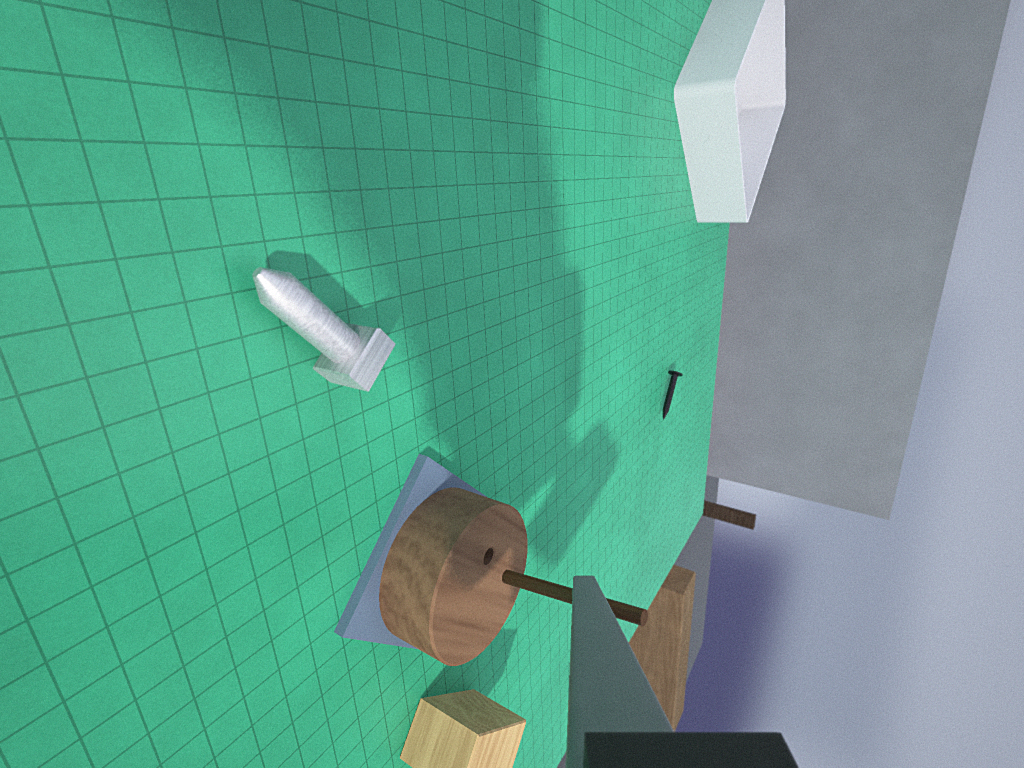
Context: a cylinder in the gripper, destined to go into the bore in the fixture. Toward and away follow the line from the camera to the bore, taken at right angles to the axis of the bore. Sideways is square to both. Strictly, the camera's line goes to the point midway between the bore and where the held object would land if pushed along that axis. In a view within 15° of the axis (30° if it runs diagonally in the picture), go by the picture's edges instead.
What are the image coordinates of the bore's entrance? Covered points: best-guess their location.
[489, 556]

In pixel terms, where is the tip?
[506, 576]

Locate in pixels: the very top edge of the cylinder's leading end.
[508, 569]

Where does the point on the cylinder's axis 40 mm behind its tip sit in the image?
[615, 609]

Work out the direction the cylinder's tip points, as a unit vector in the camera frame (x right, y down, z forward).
[-0.77, 0.00, 0.63]

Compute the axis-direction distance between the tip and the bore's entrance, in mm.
8.9 mm

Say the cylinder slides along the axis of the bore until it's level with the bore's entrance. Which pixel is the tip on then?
[484, 567]

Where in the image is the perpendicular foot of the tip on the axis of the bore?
[511, 565]

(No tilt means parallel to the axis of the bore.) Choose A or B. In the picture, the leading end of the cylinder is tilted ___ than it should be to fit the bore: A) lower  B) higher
A

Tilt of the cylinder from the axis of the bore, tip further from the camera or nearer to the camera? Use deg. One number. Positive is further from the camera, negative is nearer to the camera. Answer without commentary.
+10

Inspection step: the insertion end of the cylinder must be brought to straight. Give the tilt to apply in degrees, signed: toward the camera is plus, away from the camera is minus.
10°

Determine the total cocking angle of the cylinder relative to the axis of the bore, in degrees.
11°
